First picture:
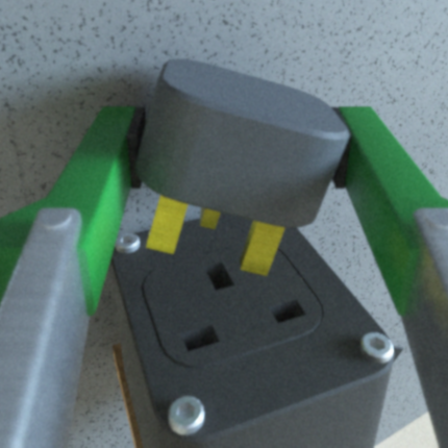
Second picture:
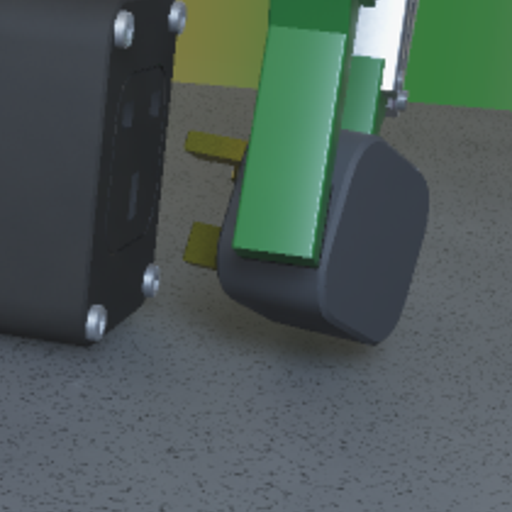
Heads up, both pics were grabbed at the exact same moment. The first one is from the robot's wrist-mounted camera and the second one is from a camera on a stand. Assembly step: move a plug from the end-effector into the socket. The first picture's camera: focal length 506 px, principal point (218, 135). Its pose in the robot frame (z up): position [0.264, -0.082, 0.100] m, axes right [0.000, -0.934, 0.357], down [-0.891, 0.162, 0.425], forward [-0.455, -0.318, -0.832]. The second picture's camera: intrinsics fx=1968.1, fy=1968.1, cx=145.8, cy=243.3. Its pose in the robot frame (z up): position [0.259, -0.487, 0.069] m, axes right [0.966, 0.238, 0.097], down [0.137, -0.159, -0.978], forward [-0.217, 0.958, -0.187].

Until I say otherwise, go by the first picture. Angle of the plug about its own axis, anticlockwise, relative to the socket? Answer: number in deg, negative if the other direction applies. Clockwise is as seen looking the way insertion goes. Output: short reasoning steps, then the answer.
Across its leading end, its midline runs from (151, 222) to (261, 249)
Matched to the socket, that would run from (152, 234) to (256, 237)
So it's rolled about 21° clockwise
So: -21
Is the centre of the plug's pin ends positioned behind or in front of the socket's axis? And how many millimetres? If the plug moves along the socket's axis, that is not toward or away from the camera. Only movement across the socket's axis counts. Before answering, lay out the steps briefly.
The first picture: leading end at (206, 236), socket at (229, 295)
The second picture: leading end at (201, 206), socket at (137, 158)
Let g be the gap along the axis, d the offset away from the first picture's camera, and s the offset to the right in the first picture
s ≈ -5.6 mm
In the first picture it looks 13.9 mm out along the axis: 0.71 g + 0.7 d + 0.02 s = 13.9
In the second picture it looks 13.7 mm out along the axis: 0.97 g - 0.05 d - 0.22 s = 13.7
Solving: g = 13.2 mm, d = 6.6 mm
So: behind, 6.6 mm
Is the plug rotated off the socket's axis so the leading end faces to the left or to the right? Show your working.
Leading end at (206, 236)
30 mm back along its center line: (242, 126)
If it were straight, that would be at (205, 127)
The difference has a component of 37.2 px to the right
At about 4.46 px/mm, that's 37.2 / 4.46 = 8.3 mm
Its back end leans asin(8.3 / 30) = 16° that way, so its leading end points to the left
So: left
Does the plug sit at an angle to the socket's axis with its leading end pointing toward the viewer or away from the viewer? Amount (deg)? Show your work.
If it were straight, the plug would be seen about 52° from end-on
It's seen about 60° from end-on
Its back end leans 60 - 52 = 8° away from the viewer, so its leading end points toward the viewer
So: toward, 8 degrees
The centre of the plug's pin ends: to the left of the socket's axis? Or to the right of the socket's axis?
left
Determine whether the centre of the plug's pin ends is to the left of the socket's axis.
yes
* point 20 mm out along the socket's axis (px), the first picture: (230, 230)
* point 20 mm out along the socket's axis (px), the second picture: (237, 171)
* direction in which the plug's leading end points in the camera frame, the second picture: [-0.85, -0.19, 0.49]
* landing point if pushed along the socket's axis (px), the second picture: (136, 197)
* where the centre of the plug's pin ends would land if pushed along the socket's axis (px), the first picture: (207, 277)
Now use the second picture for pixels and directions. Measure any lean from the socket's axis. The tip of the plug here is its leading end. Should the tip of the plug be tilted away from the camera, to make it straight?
No
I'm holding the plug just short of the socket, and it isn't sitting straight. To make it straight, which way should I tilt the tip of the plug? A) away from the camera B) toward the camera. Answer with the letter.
B
